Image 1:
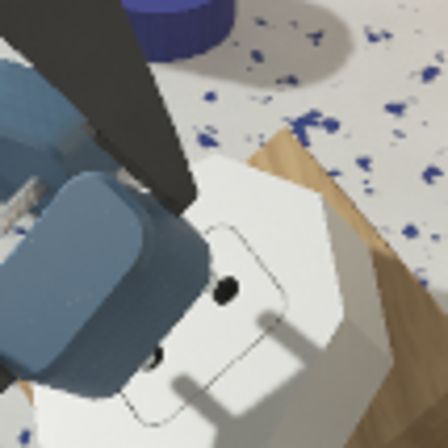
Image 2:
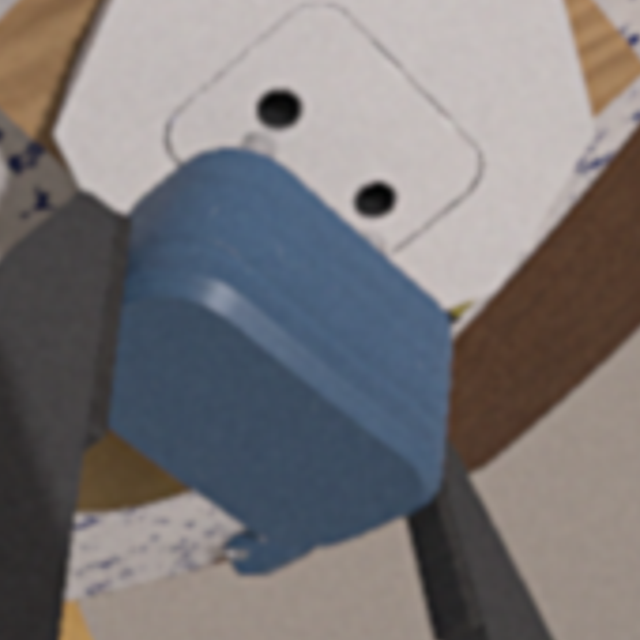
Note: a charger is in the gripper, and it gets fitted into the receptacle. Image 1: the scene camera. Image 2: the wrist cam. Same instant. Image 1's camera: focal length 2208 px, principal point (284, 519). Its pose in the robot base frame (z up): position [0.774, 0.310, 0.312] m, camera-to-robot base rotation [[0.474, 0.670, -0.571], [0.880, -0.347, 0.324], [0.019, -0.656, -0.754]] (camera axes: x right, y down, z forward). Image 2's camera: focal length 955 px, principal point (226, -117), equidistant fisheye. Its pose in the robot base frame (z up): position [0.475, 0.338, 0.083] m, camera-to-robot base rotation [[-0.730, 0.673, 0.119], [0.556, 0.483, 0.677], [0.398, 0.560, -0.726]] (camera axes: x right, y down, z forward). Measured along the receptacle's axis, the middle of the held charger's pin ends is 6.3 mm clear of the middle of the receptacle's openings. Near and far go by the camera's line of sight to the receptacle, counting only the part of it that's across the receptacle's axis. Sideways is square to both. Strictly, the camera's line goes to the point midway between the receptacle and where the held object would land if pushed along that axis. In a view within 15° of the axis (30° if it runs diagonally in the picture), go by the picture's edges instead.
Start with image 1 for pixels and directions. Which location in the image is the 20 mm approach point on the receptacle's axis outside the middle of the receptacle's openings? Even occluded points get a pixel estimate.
(132, 276)
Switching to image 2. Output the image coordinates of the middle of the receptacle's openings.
(328, 156)
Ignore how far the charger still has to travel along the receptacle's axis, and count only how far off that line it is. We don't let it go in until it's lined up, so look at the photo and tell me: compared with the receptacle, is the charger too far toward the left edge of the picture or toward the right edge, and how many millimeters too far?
Toward the left edge, 2.7 mm
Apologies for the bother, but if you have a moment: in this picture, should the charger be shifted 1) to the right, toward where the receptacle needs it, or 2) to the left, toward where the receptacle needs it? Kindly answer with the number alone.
1
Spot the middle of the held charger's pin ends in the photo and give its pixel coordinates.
(315, 194)
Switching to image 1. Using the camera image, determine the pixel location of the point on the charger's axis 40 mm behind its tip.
(62, 276)
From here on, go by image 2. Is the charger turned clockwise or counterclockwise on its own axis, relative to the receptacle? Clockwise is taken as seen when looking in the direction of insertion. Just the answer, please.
Counterclockwise
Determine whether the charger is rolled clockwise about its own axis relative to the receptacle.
No
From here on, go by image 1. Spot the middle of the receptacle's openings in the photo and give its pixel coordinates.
(187, 324)
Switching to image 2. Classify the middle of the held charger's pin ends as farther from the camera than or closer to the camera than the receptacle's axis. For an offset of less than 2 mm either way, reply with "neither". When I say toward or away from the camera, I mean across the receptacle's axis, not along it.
neither
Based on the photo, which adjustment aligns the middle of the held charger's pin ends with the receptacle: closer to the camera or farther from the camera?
Closer
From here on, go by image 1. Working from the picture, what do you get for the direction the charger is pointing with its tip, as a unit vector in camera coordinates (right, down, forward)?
[0.44, 0.10, 0.89]
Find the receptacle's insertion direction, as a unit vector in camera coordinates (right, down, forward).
[0.46, 0.36, 0.81]
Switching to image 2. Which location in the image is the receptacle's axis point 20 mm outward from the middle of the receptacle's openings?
(351, 241)
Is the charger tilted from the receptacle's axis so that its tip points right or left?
Right
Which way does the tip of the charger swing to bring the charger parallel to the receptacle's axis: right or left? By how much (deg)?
Left, 15.5 degrees
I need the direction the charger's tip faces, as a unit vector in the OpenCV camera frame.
[0.23, -0.25, 0.94]
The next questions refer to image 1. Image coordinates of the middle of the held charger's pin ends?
(177, 320)
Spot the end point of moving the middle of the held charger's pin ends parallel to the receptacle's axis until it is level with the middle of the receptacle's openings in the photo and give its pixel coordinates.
(194, 334)
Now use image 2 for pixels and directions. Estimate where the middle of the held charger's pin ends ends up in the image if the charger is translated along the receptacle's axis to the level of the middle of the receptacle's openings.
(309, 170)
